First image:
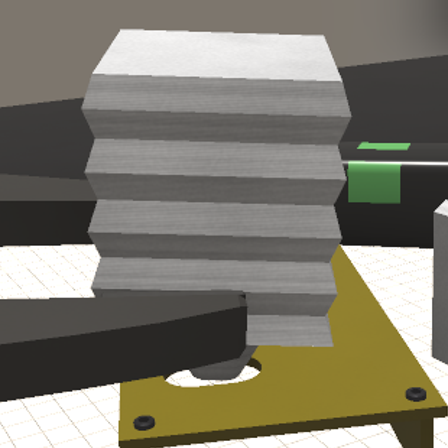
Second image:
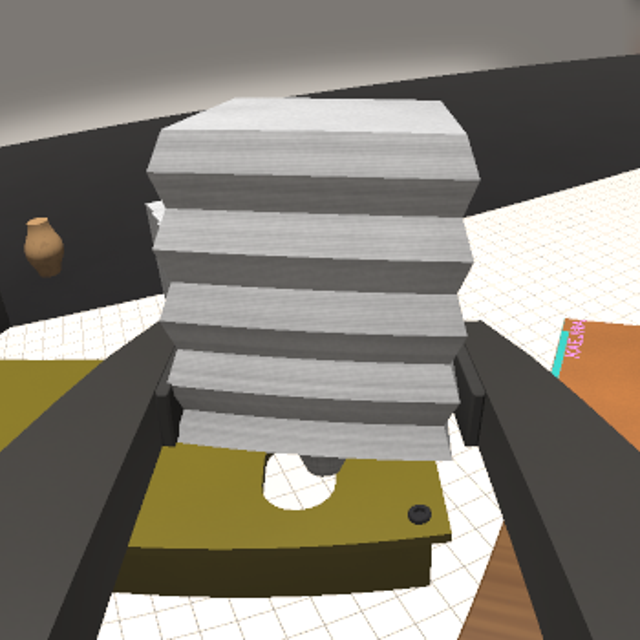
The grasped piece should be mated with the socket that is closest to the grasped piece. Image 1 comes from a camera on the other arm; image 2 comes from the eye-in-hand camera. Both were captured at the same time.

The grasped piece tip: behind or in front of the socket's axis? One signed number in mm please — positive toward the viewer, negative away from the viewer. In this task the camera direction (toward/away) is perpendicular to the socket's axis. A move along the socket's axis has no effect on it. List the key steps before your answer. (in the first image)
The first image: lower end at [215, 372], socket at [212, 370]
The second image: lower end at [324, 459], socket at [298, 470]
Let g be the gap along the axis, d the offset away from the first image's camera, and s the offset to the right in the first image
s ≈ 0.7 mm
In the first image it looks -0.5 mm out along the axis: 0.9 g + 0.43 d = -0.5
In the second image it looks 5.7 mm across the axis (right is positive): -0.98 d + 0.18 s = 5.7
Solving: g = 2.2 mm, d = -5.7 mm
=> 5.7
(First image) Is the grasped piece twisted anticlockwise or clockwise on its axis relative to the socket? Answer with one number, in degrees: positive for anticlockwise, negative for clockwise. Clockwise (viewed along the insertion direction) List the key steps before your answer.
Across its lower end, its midline runs from [191, 371] to [240, 372]
Matched to the socket, that would run from [191, 373] to [240, 371]
So it's rolled about 6° clockwise
=> -6
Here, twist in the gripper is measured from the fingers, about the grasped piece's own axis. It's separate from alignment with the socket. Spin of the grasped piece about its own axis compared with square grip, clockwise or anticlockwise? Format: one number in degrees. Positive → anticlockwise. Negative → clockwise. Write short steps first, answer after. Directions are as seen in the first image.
Across its lower end, its midline runs from [191, 371] to [240, 372]
Square in the fingers, that would run from [191, 373] to [240, 371]
So it's rolled about 6° clockwise
=> -6
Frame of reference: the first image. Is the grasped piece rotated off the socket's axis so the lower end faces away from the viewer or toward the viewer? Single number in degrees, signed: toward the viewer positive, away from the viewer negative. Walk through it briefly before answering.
If it were straight, the grasped piece would be seen about 64° from end-on
It's seen about 59° from end-on
Its upper end leans 64 - 59 = 5° toward the viewer, so its lower end points away from the viewer
=> -5
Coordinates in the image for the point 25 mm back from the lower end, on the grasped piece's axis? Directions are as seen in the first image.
[217, 274]
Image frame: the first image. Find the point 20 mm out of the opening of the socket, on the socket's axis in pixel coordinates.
[206, 292]
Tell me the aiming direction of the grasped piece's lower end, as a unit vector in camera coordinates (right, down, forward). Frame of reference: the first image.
[-0.03, 0.90, 0.44]
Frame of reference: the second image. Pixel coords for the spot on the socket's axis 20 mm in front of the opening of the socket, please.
[287, 399]
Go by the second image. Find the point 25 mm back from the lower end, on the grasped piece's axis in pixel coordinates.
[325, 360]
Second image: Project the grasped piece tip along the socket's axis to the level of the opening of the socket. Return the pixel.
[325, 467]
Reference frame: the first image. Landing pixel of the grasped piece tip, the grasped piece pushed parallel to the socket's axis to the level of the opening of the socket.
[216, 380]
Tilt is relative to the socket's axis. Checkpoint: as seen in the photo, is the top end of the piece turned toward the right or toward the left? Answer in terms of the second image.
right
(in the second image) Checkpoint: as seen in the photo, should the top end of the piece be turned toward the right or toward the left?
left
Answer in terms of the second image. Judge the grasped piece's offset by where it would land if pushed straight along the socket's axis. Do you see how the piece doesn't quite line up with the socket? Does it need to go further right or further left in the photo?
It needs to go further left.
